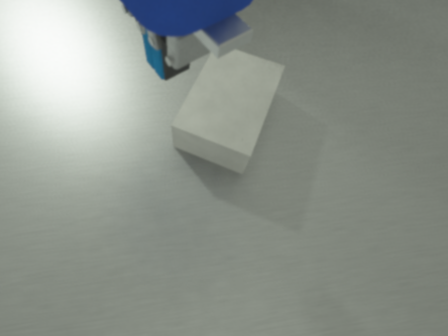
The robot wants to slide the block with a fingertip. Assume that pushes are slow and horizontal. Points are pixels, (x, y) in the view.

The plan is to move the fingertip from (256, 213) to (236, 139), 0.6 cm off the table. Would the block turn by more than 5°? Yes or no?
No
